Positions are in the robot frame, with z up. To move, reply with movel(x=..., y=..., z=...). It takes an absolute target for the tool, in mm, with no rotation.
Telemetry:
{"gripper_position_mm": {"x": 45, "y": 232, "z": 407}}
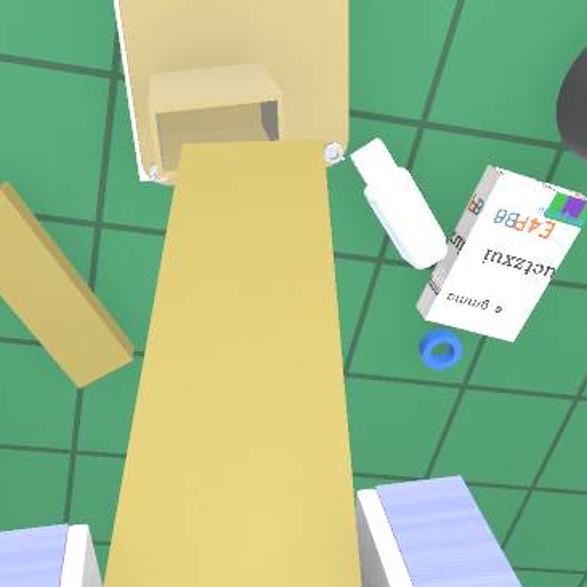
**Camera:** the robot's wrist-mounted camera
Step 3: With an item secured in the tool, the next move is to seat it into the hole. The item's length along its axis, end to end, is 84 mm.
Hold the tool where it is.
movel(x=45, y=232, z=407)
